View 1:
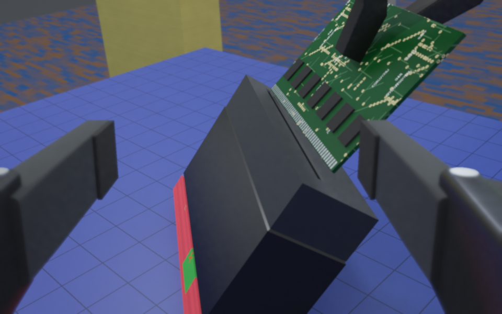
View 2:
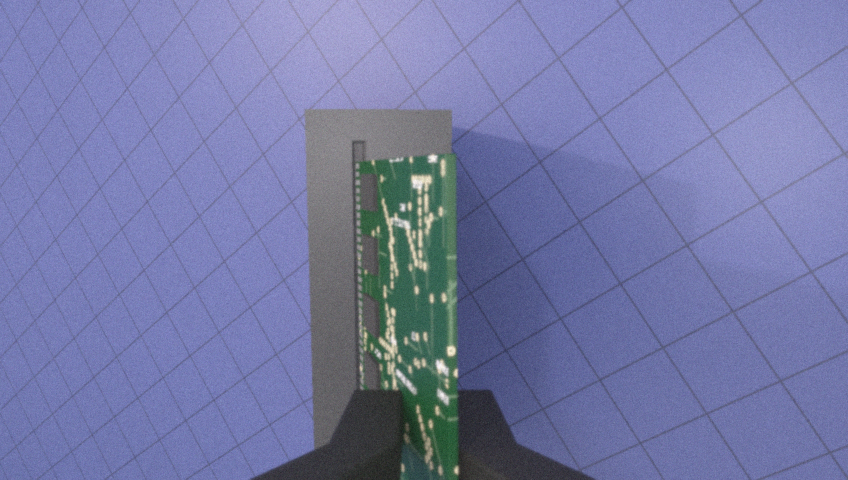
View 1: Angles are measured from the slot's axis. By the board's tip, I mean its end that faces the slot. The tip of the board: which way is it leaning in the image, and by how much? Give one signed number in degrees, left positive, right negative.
8°
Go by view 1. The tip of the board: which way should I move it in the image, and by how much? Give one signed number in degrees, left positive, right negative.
-8°
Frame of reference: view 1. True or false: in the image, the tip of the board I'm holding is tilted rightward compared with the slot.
False
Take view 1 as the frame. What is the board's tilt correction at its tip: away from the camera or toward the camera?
The tip needs 7° away from the camera.
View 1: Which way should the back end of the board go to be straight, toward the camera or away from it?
Toward the camera, by 7°.
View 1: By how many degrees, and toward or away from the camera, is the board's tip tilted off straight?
7 degrees, toward the camera.
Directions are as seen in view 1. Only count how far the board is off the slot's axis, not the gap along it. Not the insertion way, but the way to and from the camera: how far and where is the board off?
3.8 mm too close to the camera
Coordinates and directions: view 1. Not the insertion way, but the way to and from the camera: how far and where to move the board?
3.8 mm farther from the camera
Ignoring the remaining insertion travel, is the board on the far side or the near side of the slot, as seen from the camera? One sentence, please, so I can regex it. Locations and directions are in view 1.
It is on the near side.
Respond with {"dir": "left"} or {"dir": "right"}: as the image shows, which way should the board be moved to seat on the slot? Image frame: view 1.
{"dir": "left"}
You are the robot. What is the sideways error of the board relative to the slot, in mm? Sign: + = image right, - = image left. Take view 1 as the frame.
+1.7 mm
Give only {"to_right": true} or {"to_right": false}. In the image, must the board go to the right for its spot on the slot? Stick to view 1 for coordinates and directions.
{"to_right": false}
